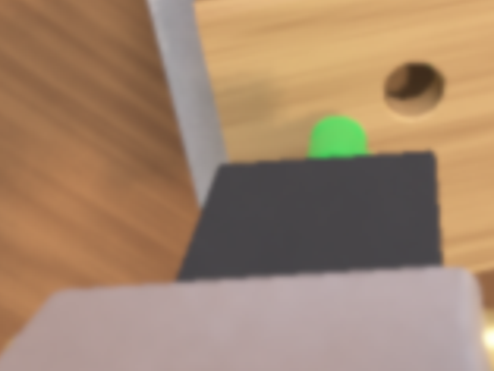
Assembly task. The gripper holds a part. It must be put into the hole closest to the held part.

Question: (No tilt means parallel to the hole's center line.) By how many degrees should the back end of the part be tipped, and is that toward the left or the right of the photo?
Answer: 8°, toward the right.
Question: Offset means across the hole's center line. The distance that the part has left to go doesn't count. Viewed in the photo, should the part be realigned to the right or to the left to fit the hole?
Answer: Right
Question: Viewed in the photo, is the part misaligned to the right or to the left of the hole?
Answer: Left
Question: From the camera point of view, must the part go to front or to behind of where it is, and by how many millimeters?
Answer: To front, 1.4 mm
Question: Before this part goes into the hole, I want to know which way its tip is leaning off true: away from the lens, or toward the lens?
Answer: Away from the lens
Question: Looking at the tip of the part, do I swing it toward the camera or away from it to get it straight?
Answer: Toward
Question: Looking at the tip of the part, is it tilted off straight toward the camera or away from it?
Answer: Away
